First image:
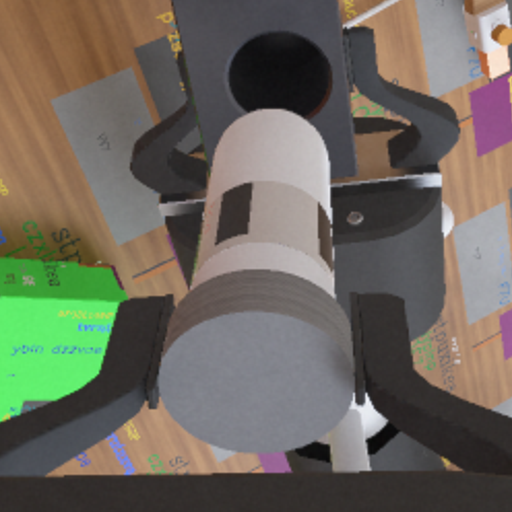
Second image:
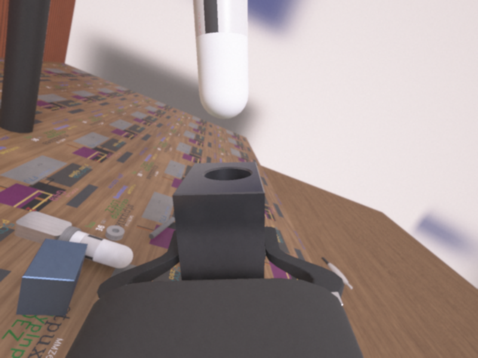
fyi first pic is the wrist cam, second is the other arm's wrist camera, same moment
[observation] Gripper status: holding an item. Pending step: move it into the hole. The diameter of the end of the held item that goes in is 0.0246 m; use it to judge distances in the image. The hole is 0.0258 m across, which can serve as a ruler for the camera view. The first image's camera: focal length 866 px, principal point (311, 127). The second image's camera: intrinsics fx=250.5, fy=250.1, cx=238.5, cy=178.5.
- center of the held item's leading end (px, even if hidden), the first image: (273, 137)
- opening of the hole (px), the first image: (278, 80)
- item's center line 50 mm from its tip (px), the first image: (263, 280)
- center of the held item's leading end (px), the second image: (224, 118)
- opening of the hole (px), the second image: (227, 172)
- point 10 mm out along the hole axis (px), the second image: (227, 155)
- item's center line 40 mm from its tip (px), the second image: (221, 31)
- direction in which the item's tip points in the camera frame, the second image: [0.02, 0.95, 0.30]
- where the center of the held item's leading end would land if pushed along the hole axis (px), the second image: (227, 172)
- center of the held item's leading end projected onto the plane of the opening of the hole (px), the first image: (276, 80)
